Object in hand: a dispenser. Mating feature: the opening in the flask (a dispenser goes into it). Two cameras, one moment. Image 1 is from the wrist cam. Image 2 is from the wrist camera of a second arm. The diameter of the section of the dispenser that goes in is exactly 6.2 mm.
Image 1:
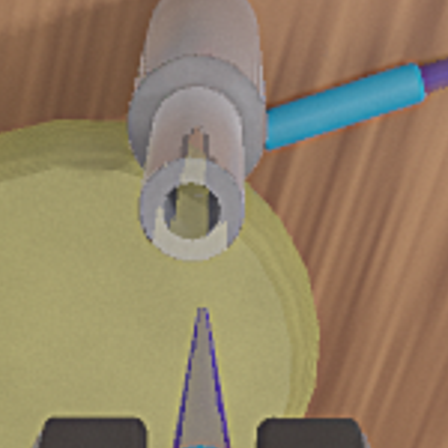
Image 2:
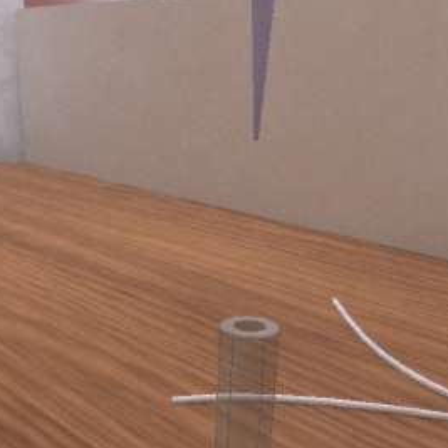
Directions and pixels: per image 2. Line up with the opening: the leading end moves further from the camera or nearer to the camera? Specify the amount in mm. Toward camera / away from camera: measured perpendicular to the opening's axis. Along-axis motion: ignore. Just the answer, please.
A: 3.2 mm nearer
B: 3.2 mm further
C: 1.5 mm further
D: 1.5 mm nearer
A

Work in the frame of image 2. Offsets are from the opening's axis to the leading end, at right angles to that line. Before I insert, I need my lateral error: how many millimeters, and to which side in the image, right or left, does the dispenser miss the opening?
1.2 mm, left

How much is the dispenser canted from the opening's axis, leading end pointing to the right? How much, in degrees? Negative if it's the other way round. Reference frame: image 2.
0

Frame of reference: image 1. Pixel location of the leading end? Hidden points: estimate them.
(202, 312)

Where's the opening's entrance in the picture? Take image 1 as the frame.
(191, 211)

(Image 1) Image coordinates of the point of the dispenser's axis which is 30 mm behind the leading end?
(201, 428)

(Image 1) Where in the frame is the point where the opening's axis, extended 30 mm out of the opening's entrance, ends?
(186, 287)

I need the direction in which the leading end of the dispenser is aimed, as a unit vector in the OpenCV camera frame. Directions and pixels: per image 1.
[0.01, -0.51, 0.86]

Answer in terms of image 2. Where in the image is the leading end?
(255, 139)

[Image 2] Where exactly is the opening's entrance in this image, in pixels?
(249, 325)

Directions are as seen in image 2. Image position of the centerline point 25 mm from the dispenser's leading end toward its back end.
(262, 20)

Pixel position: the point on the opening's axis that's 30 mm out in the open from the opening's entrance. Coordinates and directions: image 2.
(257, 205)

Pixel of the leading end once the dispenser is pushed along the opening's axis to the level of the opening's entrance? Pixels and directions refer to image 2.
(245, 321)

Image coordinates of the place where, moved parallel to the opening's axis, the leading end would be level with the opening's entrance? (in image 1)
(207, 193)

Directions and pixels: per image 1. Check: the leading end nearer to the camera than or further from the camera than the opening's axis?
nearer

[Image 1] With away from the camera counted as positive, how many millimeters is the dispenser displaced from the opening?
-2.7 mm
